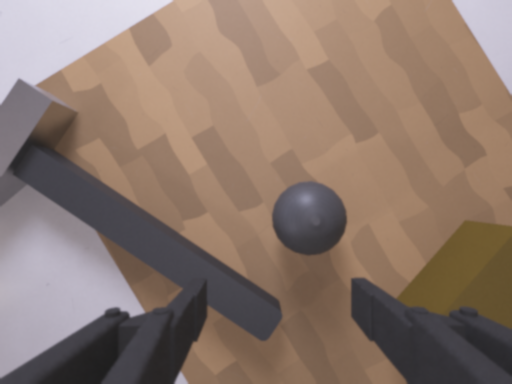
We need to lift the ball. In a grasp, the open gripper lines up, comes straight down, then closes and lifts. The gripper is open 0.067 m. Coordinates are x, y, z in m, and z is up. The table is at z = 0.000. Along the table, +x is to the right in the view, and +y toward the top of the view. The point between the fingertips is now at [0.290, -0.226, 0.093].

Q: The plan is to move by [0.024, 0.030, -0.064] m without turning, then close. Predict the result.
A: It's held firmly, and lifts cleanly.

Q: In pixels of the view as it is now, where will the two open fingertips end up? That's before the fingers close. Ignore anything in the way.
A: [257, 220] and [353, 220]

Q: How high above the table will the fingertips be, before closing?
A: 0.029 m

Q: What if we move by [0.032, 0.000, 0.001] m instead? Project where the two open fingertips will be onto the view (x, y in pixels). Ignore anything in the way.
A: [276, 298] and [420, 297]

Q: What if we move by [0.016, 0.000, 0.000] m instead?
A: [242, 297] and [386, 297]

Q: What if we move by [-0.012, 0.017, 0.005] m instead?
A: [178, 263] and [326, 263]

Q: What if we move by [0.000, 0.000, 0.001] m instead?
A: [206, 298] and [351, 298]

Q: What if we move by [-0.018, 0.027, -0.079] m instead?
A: [202, 222] and [291, 221]

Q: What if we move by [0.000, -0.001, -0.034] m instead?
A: [217, 276] and [331, 276]

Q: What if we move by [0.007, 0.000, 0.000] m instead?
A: [221, 297] and [365, 297]

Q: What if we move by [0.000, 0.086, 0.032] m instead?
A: [191, 88] and [381, 87]
